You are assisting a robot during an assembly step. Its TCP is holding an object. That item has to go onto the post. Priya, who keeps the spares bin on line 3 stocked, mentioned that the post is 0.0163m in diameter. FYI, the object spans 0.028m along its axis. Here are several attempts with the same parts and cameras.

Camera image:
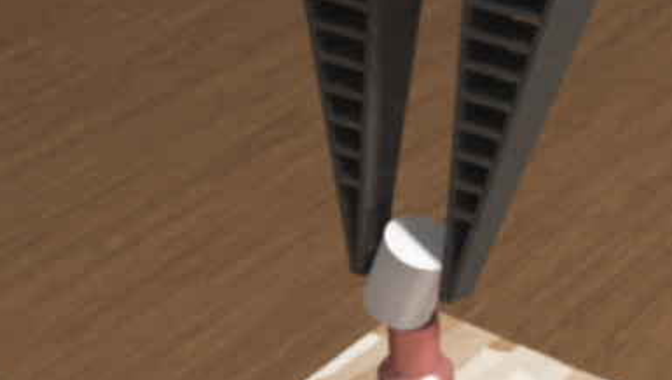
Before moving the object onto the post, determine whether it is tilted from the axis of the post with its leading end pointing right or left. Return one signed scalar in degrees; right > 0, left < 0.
-17
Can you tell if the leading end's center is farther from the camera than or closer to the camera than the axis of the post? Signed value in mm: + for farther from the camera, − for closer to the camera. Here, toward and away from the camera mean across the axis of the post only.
1.2
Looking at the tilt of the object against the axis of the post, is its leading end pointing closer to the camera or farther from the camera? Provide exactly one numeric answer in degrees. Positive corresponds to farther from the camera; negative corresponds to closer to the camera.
12
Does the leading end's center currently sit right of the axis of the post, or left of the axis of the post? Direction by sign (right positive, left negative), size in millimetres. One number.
-4.5
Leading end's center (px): [397, 303]
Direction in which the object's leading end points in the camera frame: [-0.36, 0.63, 0.68]
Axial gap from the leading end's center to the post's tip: 4.0 mm

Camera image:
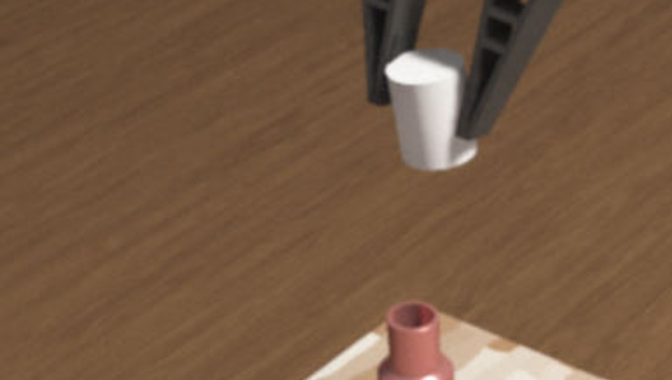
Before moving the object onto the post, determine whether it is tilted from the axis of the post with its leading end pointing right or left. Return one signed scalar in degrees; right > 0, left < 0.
7
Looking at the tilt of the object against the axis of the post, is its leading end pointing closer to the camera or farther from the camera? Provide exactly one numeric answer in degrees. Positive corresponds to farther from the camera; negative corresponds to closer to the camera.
-2
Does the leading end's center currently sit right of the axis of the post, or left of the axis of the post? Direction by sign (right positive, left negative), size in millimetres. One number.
10.2
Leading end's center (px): [439, 151]
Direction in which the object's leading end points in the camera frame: [0.07, 0.80, 0.60]
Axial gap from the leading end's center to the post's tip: 58.0 mm

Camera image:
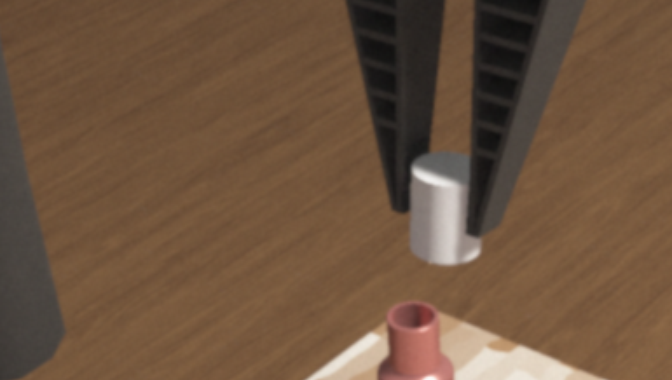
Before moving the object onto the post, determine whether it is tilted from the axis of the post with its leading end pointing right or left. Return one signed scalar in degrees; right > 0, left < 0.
-4
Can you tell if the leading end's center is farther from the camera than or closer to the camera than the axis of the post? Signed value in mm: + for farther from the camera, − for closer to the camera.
16.2
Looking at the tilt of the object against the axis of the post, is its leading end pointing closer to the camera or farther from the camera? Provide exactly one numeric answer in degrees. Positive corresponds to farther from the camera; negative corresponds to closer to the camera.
-2
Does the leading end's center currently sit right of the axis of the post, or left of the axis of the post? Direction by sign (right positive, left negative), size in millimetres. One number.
11.0
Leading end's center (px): [445, 247]
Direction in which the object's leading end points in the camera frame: [-0.10, 0.82, 0.57]
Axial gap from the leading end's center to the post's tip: 14.3 mm

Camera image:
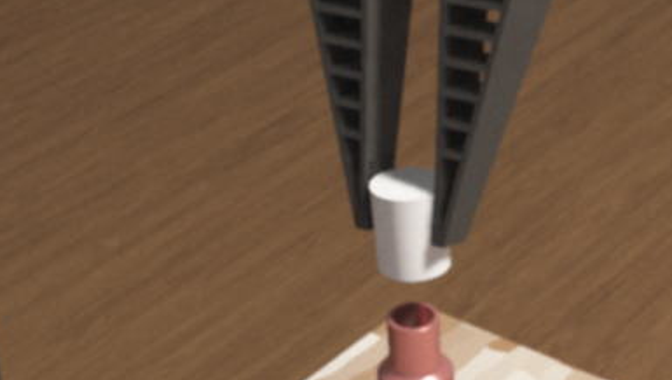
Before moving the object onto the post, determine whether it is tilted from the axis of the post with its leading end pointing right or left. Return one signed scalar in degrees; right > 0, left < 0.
2
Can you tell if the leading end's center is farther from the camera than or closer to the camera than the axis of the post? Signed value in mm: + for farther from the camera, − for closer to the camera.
4.8
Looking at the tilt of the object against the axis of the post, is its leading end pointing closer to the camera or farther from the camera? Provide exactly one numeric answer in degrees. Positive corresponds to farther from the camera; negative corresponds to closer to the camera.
-5
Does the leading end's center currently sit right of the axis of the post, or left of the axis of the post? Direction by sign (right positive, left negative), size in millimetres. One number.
1.4
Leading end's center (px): [414, 264]
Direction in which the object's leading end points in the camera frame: [0.01, 0.84, 0.55]
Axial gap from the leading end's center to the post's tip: 15.7 mm

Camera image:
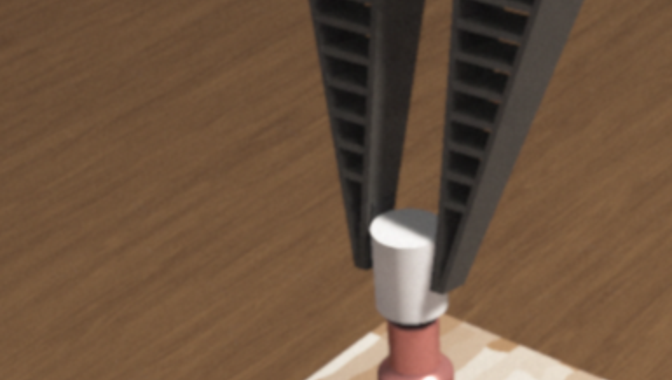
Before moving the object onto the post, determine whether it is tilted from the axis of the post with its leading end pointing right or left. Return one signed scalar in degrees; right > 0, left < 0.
0
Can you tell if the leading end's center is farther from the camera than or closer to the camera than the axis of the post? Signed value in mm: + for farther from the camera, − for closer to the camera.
0.0
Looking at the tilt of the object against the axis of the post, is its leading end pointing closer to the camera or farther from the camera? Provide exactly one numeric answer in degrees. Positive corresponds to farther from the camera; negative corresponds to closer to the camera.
0
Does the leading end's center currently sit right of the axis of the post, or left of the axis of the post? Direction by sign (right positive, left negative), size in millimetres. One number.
0.0
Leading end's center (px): [412, 303]
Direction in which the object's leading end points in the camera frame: [-0.04, 0.79, 0.61]
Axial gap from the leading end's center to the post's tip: 4.5 mm

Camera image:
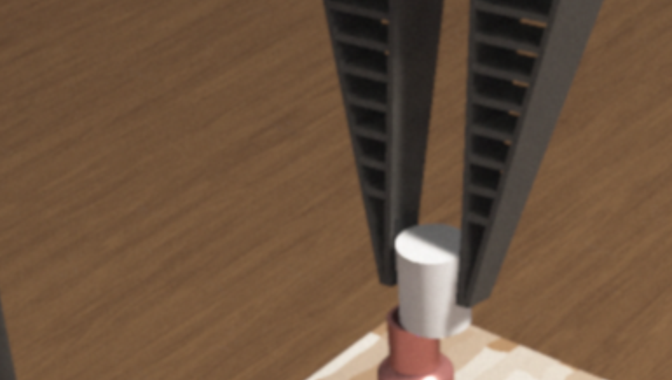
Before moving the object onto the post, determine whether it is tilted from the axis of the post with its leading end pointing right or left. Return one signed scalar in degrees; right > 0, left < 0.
0
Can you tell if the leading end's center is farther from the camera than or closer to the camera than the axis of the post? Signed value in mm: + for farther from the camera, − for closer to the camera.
-2.1
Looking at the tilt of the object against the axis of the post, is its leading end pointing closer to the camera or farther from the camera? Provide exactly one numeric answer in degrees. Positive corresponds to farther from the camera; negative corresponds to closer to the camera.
0
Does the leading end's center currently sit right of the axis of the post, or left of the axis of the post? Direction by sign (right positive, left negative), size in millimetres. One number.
7.1
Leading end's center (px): [436, 318]
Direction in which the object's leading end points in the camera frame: [-0.04, 0.79, 0.61]
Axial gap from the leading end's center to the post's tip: 0.1 mm

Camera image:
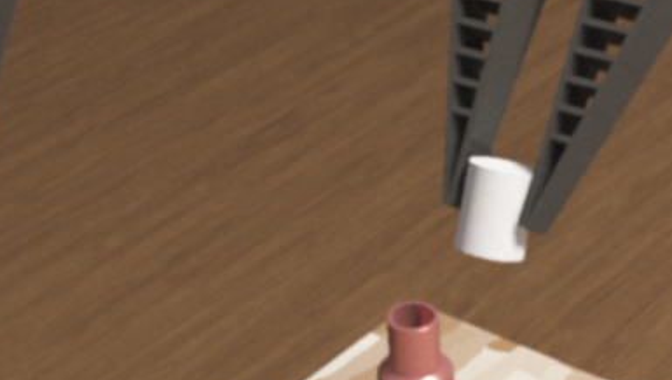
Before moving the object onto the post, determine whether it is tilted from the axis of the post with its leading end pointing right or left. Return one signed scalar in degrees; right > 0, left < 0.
-12
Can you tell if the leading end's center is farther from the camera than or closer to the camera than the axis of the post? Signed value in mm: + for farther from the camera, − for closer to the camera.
15.5
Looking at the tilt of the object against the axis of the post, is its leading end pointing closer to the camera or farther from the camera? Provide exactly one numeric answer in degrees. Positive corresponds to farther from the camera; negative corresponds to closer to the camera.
-21
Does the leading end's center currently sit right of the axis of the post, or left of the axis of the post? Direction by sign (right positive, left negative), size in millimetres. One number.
24.1
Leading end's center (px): [488, 252]
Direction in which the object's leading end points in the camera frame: [-0.21, 0.94, 0.26]
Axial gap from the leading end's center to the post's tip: 12.6 mm

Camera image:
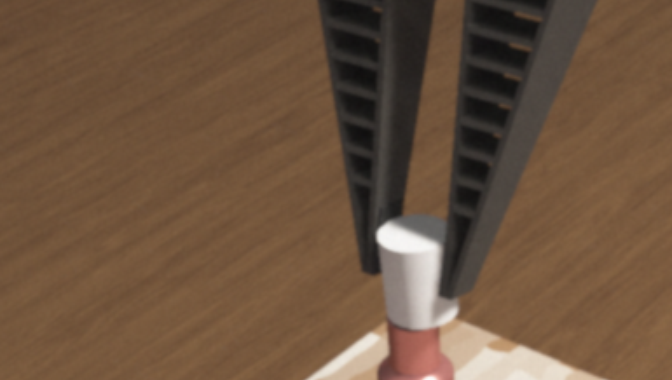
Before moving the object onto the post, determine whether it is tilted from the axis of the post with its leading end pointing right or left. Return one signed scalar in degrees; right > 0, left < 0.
3
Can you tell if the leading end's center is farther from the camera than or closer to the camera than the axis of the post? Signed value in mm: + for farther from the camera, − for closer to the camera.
-2.0
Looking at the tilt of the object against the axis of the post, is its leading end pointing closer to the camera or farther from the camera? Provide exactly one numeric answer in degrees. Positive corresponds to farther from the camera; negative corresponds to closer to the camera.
-2
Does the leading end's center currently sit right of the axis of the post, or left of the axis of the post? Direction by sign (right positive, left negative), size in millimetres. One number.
3.2
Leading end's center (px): [422, 310]
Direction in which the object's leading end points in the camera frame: [0.01, 0.81, 0.59]
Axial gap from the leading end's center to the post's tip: 3.4 mm
